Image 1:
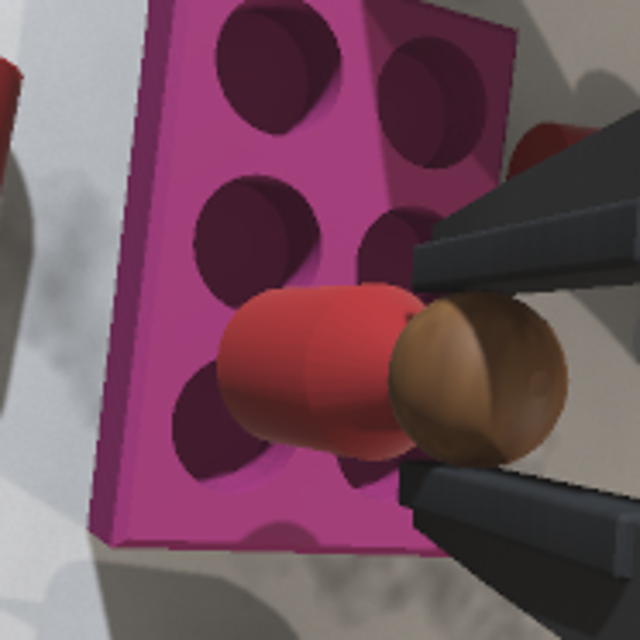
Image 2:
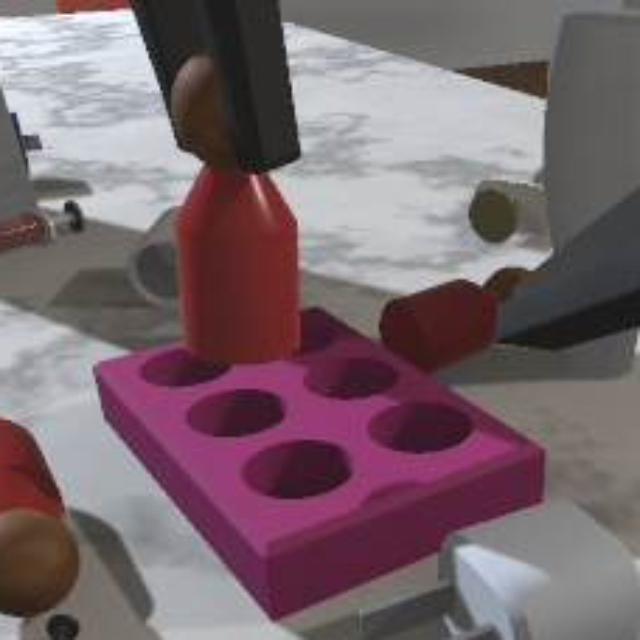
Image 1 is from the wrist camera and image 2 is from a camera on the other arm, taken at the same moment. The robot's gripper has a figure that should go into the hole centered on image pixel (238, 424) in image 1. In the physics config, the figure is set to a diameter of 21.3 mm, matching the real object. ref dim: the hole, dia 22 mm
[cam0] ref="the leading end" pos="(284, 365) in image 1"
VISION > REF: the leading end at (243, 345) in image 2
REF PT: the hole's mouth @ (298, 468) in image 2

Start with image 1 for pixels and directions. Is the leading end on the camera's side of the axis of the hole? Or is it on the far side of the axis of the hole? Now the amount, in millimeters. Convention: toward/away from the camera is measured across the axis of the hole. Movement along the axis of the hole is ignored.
camera's side, 5.0 mm

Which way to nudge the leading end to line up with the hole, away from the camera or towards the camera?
away

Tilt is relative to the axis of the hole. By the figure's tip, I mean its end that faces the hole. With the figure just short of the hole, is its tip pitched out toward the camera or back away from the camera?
Out toward the camera

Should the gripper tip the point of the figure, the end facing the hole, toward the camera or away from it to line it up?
Away from it

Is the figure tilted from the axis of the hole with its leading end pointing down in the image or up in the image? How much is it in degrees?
down, 3 degrees

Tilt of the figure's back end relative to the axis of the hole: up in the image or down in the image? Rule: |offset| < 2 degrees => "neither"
up

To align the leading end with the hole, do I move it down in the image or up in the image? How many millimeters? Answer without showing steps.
down, 9.9 mm

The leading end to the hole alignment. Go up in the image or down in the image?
down

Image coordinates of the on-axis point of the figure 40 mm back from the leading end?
(474, 379)

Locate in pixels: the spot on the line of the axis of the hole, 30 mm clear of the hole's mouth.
(324, 449)

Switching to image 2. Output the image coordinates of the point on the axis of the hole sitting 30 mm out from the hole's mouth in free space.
(283, 321)

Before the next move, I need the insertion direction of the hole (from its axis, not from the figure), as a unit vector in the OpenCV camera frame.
[0.02, 0.83, 0.55]

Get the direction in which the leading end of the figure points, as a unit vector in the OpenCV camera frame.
[-0.04, 0.87, 0.48]

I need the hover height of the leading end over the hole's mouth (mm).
22.7 mm

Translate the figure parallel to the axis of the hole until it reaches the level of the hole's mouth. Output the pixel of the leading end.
(257, 451)

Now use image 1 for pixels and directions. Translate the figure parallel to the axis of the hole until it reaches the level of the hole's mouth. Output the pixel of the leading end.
(223, 356)

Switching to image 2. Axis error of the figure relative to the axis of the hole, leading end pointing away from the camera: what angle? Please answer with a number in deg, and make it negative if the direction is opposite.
-4
